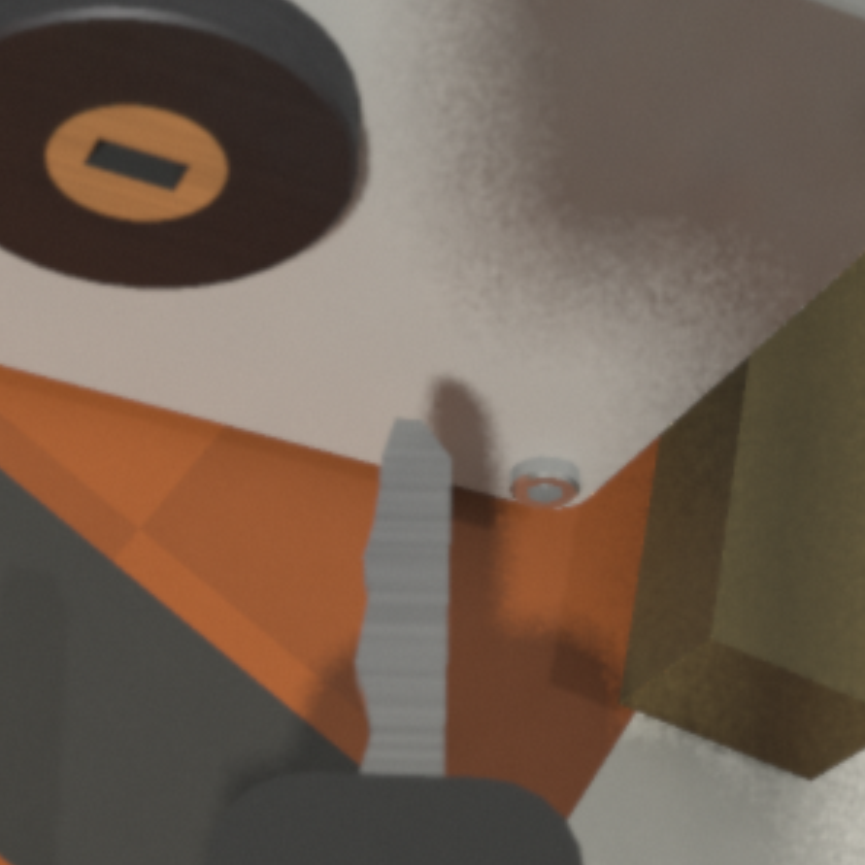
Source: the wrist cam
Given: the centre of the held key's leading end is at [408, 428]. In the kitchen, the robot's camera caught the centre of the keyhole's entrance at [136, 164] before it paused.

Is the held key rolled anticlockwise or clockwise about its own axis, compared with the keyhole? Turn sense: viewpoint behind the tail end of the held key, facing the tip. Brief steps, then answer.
Across its tip, its midline runs from [394, 428] to [421, 428]
Matched to the keyhole, that would run from [396, 425] to [419, 431]
So it's rolled about 25° anticlockwise
Final answer: Anticlockwise

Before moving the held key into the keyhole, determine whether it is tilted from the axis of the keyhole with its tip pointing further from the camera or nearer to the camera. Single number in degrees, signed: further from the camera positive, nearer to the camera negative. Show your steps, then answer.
Tip at [408, 428]
30 mm back along its center line: [395, 834]
If it were straight, that would be at [394, 828]
The difference has a component of 6.7 px further from the camera
At about 5.86 px/mm, that's 6.7 / 5.86 = 1.1 mm
Its tail end leans asin(1.1 / 30) = 2° that way, so its tip points nearer to the camera
Final answer: -2

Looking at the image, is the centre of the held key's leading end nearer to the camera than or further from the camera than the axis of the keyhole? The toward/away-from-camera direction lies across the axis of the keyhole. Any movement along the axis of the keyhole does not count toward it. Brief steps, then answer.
Tip at [408, 428], keyhole at [136, 164]
Gap along the axis ≈ 12.0 mm
Pushed straight in, it lands at [412, 283]
Its miss has a component of 101.4 px further from the camera
Scale that way ≈ 8.75 px/mm
Offset = 101.4 / 8.75 = 11.6 mm
Final answer: Further

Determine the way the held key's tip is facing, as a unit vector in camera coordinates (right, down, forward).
[0.05, -0.94, 0.34]
